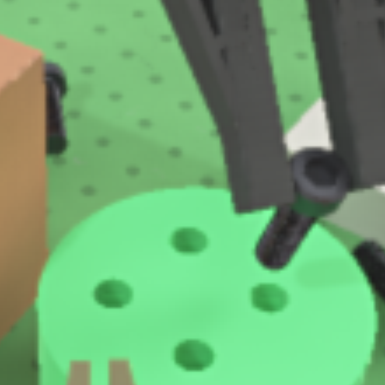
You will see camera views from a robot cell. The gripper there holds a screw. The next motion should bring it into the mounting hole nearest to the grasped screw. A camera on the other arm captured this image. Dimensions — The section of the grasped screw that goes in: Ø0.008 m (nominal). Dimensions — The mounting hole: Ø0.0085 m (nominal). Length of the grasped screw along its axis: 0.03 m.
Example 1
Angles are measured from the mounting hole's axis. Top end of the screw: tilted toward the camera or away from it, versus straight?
Toward
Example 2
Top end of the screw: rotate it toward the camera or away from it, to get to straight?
Away
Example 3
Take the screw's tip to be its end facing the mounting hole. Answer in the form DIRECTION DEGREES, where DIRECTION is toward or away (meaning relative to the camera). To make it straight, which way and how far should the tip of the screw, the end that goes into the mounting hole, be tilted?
toward 13
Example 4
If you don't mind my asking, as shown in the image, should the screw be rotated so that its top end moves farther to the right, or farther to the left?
Its top end should move 12° farther to the left.
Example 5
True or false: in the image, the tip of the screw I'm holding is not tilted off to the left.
False
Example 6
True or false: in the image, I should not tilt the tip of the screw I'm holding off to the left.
True
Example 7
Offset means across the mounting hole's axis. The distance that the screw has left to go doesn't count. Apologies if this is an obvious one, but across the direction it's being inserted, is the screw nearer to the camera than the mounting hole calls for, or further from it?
further
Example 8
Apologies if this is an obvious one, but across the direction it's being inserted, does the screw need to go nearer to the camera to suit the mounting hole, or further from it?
nearer
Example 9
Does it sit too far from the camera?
Yes.
